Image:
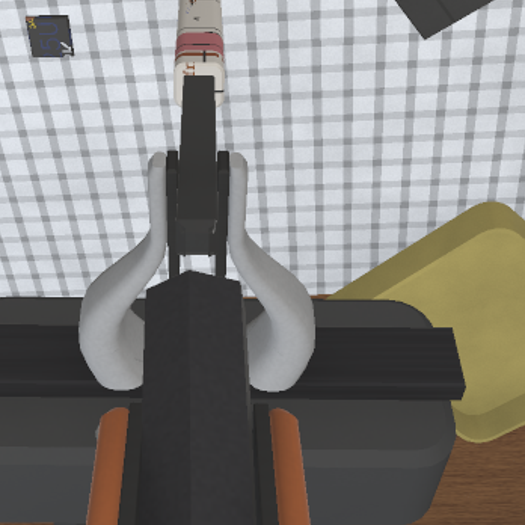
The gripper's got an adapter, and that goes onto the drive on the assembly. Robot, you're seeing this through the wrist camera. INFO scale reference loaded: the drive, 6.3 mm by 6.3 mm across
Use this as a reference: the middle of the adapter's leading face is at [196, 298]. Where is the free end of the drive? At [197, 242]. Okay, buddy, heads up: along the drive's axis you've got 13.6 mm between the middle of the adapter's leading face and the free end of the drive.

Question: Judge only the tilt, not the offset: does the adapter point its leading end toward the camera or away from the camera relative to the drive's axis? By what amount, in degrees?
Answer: Toward, 20°
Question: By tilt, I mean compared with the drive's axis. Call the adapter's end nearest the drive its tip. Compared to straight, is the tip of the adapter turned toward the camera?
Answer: Yes
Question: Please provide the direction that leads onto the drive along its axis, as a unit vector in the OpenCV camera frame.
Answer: [0.01, -0.45, 0.89]
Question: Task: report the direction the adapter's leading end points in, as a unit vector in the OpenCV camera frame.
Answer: [-0.01, -0.73, 0.69]
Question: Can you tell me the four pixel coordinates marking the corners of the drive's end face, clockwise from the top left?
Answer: [179, 228], [214, 228], [214, 257], [179, 257]
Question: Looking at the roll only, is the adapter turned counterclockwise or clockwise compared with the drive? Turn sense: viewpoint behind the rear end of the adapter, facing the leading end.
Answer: Counterclockwise
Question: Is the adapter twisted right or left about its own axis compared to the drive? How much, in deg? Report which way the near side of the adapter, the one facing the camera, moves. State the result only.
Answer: Left, 8°
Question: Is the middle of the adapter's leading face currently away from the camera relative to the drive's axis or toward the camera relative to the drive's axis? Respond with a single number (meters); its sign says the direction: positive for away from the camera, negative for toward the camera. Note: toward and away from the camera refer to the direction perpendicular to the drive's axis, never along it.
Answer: 0.0000
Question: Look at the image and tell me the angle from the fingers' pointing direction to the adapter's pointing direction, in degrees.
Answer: 20°
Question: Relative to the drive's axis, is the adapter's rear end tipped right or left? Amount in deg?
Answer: Right, 1°
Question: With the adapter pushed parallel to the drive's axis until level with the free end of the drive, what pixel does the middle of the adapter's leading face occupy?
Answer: [197, 242]
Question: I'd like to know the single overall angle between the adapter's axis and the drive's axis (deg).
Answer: 20°
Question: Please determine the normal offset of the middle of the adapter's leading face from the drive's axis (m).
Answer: 0.0000 m
